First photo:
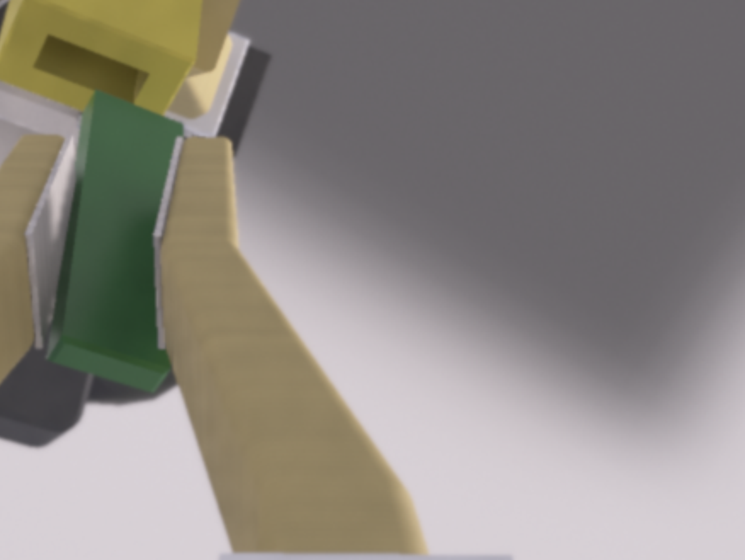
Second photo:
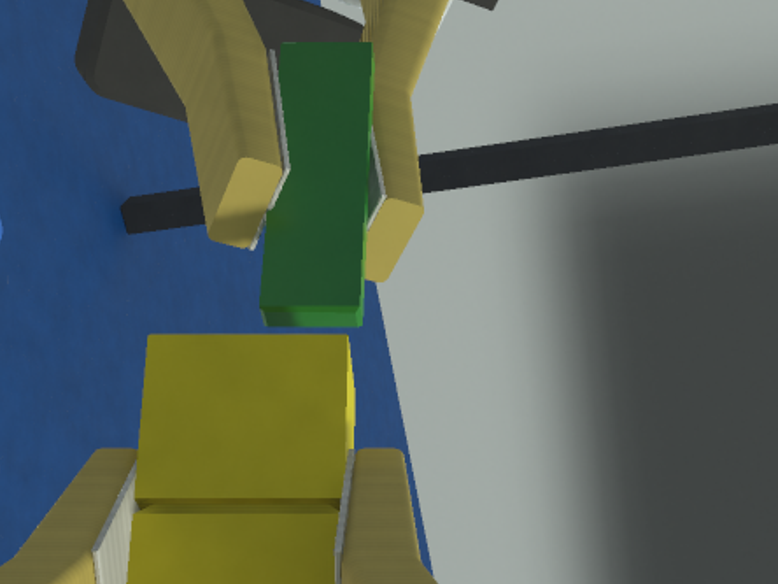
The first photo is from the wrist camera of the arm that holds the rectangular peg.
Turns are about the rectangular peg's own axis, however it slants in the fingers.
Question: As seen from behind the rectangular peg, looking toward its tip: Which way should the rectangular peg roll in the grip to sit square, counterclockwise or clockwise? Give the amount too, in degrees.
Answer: counterclockwise, 28°
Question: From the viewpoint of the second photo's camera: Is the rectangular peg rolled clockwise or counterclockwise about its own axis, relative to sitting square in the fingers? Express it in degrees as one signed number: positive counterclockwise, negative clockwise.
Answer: 28
